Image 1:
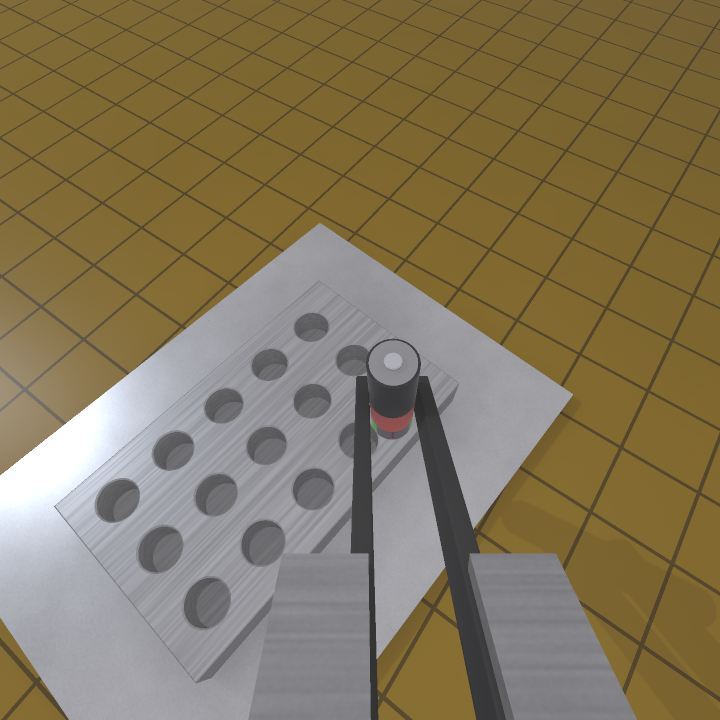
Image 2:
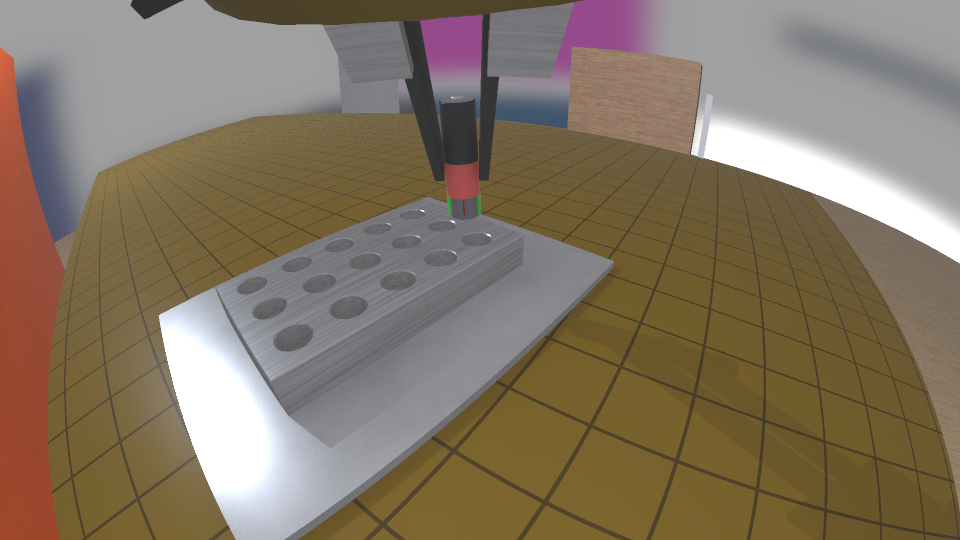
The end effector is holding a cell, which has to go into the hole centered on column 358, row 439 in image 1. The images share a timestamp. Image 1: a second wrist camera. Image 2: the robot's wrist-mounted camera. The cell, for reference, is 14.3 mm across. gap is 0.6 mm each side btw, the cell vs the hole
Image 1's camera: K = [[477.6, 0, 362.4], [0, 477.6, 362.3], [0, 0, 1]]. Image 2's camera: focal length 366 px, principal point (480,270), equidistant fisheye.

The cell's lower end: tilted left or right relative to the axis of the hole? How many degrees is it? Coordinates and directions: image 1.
right, 2°
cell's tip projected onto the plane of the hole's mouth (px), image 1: (388,442)
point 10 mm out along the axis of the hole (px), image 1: (358,430)
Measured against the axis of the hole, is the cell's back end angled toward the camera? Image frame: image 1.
yes
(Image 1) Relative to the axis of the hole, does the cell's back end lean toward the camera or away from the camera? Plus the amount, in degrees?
toward, 5°
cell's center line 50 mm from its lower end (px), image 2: (457,99)
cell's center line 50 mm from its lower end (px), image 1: (393,362)
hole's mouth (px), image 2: (440,257)
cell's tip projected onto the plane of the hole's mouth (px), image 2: (465,258)
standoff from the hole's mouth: 23.1 mm
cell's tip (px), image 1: (391,420)
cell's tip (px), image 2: (464,212)
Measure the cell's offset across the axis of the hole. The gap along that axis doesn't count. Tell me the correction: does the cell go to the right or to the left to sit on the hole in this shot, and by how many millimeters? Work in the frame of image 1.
To the left, 11.9 millimeters
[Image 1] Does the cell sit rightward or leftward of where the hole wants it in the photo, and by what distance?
Rightward, 11.9 mm
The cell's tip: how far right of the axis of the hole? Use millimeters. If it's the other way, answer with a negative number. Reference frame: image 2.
11.8
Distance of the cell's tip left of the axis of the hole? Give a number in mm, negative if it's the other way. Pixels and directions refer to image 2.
-11.8
